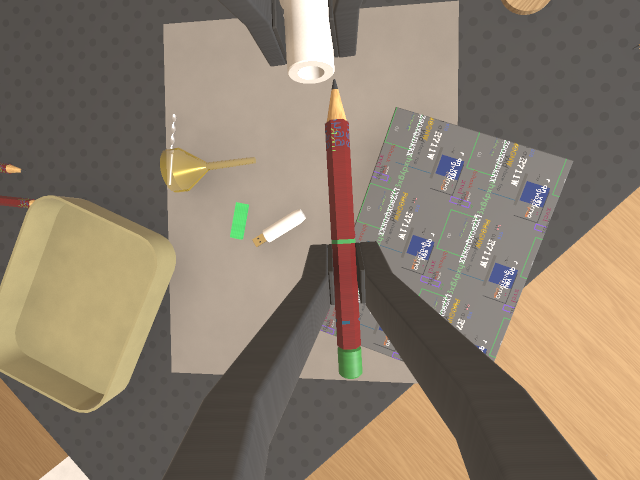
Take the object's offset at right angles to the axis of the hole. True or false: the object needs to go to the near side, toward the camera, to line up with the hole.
False
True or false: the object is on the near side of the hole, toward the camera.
True
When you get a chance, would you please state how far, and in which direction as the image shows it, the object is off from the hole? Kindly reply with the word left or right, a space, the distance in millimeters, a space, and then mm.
right 9 mm
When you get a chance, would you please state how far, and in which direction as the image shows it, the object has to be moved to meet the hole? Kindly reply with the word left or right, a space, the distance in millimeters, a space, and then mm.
left 9 mm
